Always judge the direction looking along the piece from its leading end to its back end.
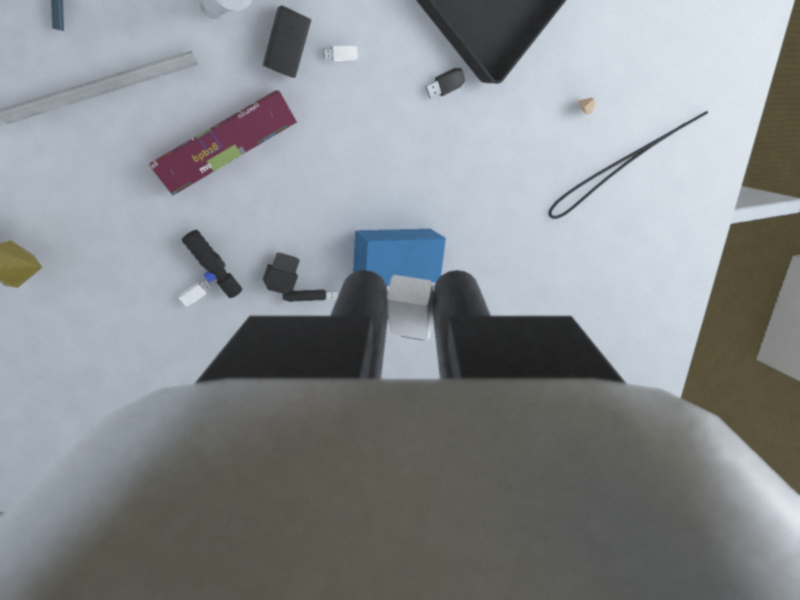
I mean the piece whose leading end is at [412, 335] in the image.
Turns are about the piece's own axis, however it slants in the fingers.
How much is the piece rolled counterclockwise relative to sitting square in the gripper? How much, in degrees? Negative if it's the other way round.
11

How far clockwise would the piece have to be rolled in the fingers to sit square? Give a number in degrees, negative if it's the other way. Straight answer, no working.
11
